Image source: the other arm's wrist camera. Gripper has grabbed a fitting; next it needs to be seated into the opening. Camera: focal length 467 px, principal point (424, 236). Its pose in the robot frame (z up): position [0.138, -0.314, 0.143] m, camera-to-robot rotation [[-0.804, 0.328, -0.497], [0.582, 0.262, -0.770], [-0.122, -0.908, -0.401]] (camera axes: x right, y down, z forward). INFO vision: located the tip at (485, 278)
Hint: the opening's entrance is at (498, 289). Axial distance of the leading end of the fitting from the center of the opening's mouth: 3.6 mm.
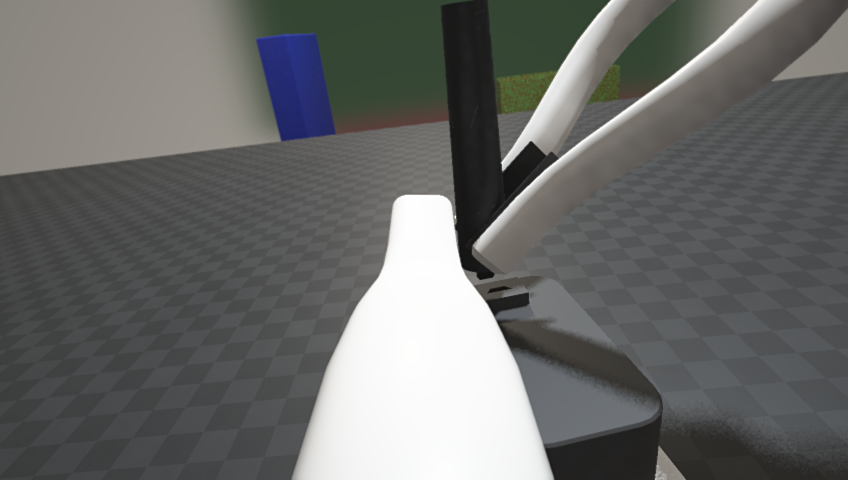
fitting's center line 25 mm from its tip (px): (479, 196)
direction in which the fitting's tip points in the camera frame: [0.12, 0.91, 0.40]
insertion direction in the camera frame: [0.12, 0.91, 0.40]
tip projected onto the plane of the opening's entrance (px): (486, 288)
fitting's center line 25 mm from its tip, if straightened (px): (479, 196)

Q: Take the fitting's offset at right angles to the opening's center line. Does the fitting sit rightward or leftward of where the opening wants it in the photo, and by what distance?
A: Leftward, 3.3 mm

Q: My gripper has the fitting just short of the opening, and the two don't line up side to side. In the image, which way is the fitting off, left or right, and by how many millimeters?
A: Left, 3.3 mm

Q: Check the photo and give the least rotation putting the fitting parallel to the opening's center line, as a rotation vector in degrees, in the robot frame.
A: [0, 0, 0]

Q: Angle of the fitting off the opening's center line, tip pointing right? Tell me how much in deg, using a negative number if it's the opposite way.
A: 0

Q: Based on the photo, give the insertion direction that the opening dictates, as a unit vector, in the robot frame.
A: [0.00, 0.00, -1.00]

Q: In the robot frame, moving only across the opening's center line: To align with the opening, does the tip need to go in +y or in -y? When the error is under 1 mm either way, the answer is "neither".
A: +y

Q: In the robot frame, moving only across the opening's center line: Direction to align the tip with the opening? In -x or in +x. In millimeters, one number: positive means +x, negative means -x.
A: -2.2
